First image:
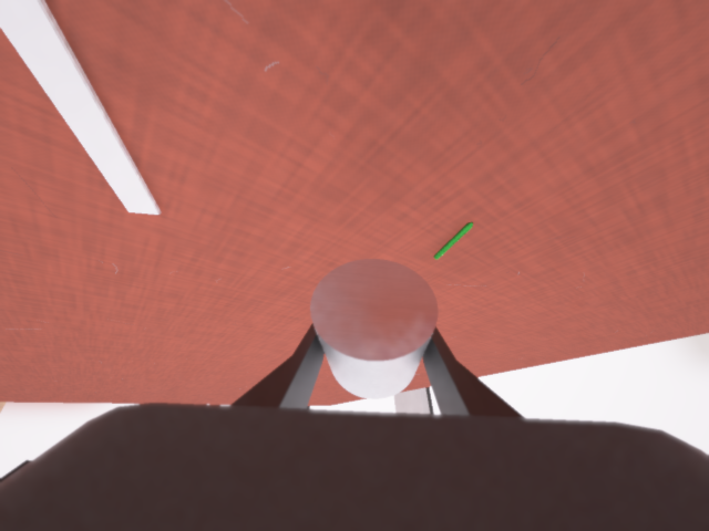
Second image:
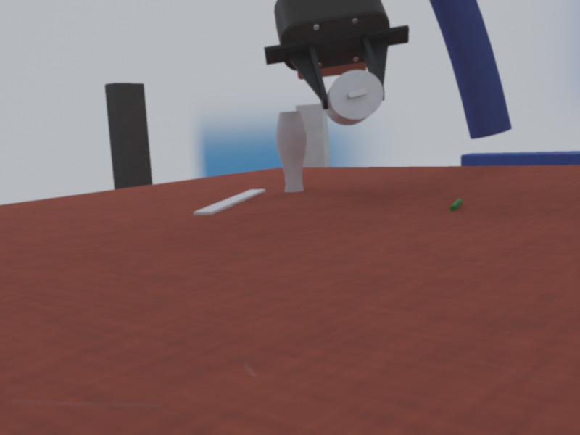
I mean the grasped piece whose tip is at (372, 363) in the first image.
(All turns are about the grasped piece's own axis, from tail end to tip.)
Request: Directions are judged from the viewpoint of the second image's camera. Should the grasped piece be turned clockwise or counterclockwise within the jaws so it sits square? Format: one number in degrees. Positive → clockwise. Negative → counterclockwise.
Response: 4.1
